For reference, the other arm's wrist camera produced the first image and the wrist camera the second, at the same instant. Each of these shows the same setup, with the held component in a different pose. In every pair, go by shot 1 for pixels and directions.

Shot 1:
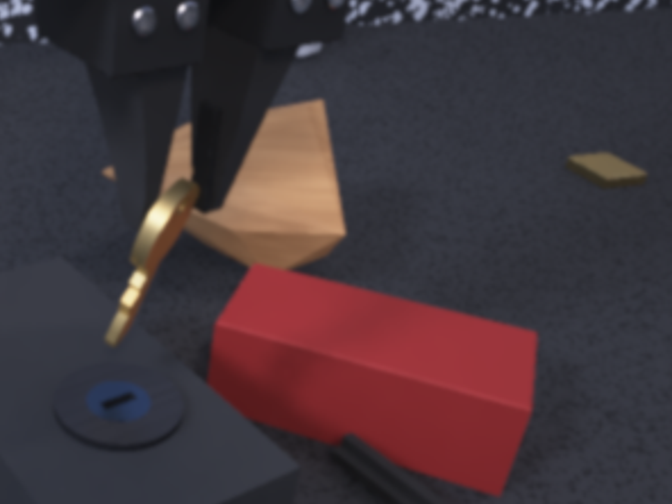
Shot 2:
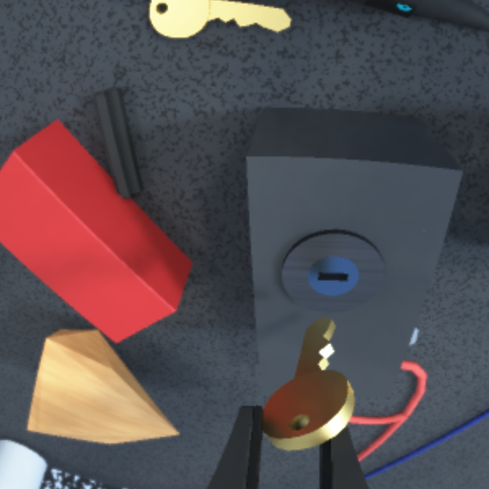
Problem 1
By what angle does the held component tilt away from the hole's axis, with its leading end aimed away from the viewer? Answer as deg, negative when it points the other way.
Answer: 8.3
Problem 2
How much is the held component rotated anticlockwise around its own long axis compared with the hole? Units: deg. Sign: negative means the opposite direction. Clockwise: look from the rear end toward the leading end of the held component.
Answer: 29.0
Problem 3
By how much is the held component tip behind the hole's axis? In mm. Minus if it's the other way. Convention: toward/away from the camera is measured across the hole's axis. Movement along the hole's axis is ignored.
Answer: 7.4
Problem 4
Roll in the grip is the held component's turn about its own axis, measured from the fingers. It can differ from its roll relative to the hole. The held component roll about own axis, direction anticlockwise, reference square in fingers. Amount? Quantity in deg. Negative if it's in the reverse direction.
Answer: 28.0
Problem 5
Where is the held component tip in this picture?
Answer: (112, 342)

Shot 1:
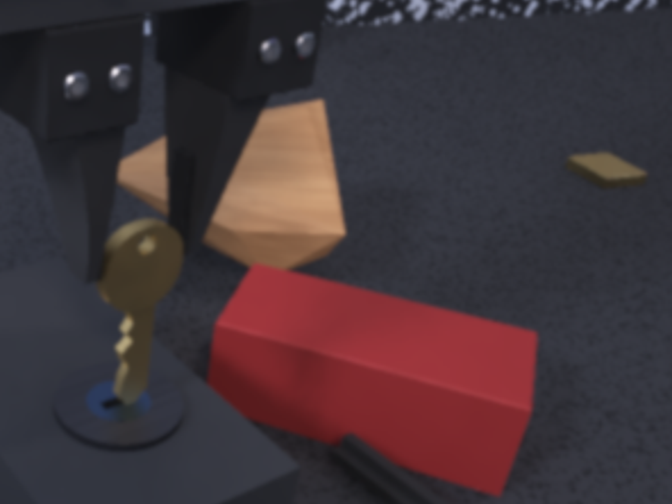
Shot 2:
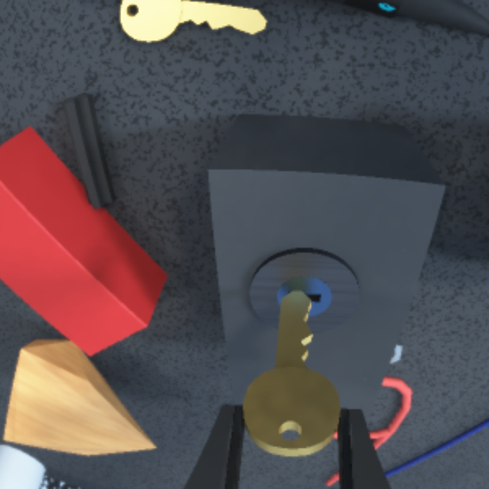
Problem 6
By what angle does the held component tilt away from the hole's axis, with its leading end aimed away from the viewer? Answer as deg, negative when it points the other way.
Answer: -0.5
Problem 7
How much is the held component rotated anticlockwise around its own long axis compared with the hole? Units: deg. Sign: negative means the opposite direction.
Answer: 1.2
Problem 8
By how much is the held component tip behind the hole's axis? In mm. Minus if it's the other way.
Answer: 0.2
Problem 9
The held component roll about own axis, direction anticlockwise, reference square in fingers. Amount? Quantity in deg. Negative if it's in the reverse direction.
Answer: 0.0
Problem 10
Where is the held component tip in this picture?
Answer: (128, 400)

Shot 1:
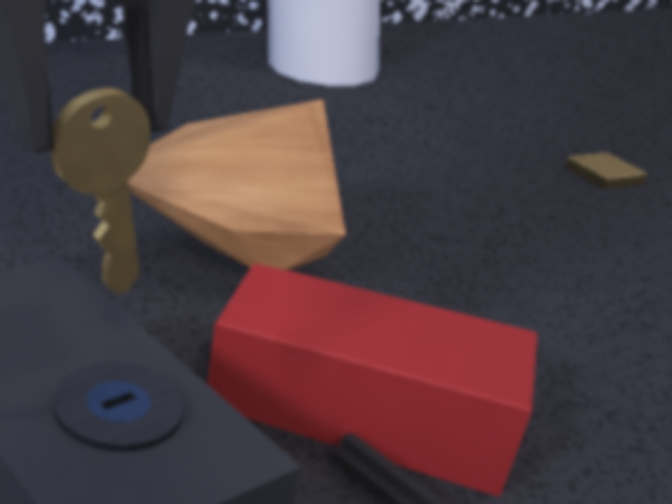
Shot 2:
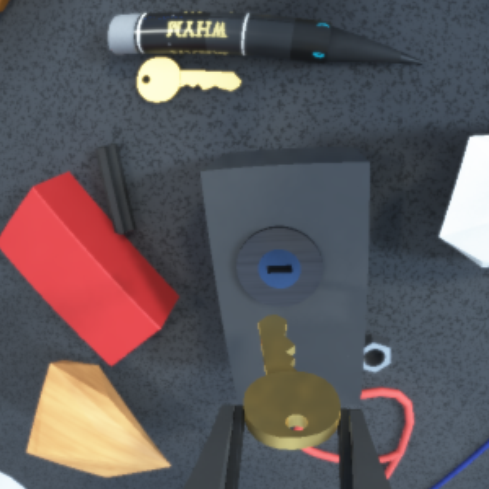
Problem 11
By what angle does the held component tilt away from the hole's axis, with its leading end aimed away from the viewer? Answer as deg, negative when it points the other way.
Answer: 5.7
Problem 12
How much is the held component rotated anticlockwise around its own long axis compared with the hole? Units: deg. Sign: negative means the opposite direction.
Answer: -4.7
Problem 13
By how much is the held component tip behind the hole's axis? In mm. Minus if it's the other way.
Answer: 1.8
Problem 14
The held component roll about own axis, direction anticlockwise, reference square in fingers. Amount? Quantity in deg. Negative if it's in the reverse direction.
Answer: -0.1
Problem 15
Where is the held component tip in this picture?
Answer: (121, 289)

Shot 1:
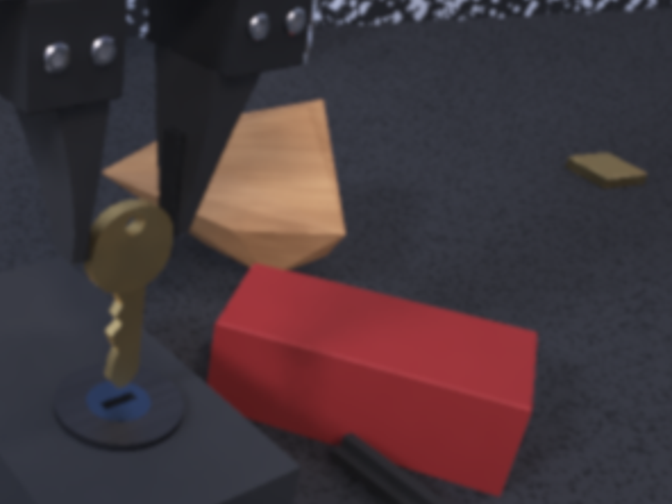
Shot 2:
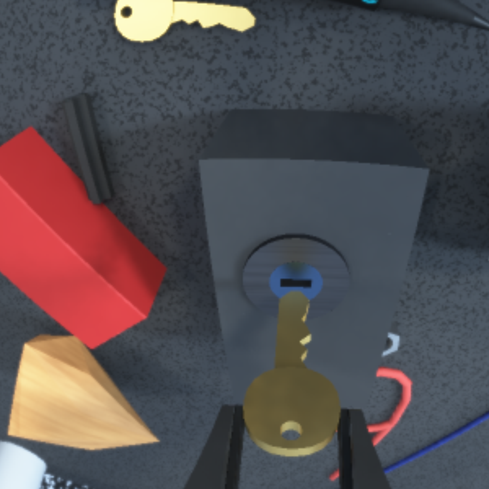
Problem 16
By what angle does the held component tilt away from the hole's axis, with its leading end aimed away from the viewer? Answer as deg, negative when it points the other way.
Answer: 0.0
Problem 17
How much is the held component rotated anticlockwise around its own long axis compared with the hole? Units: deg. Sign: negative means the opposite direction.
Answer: 0.0
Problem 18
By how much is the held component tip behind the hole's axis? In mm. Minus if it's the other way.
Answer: 0.0
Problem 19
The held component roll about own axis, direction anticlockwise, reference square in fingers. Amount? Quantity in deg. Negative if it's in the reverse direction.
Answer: 0.0
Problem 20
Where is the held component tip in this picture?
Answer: (119, 384)

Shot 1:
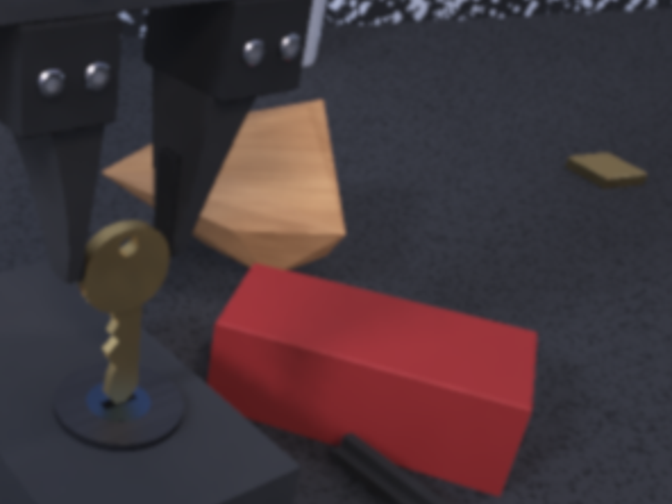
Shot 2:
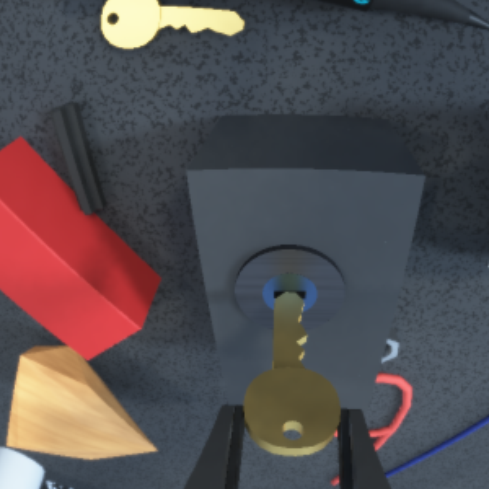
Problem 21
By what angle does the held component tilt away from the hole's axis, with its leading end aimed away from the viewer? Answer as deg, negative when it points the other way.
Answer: 1.7
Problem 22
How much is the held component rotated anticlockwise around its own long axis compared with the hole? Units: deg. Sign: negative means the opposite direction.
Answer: -4.2
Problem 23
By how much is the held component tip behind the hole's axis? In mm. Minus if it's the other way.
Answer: -0.1
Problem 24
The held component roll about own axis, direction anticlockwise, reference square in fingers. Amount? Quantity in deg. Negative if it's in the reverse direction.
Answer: -3.4
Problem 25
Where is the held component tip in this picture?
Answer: (118, 399)

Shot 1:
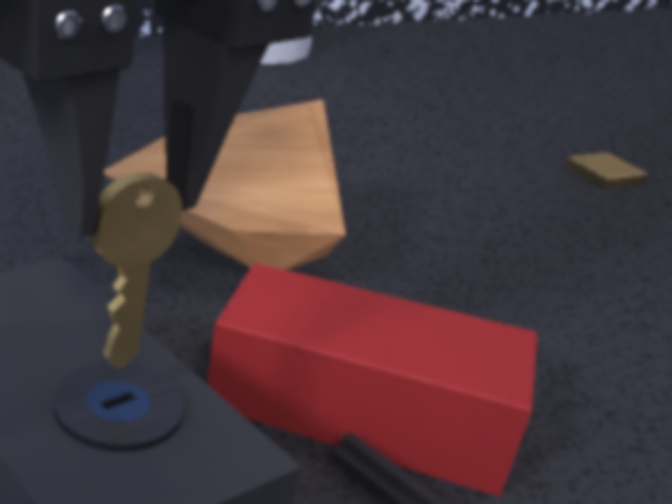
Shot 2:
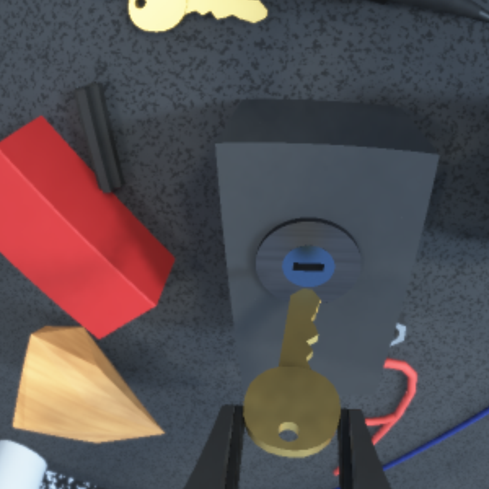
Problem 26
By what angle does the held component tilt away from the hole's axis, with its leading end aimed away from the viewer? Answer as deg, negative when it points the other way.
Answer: -4.3
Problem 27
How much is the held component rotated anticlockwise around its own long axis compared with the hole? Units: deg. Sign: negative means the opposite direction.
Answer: -3.0
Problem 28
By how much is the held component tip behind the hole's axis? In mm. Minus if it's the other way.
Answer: 1.3
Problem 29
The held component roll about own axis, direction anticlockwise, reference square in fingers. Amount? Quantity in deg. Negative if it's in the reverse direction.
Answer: -2.9
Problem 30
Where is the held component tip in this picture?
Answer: (118, 365)
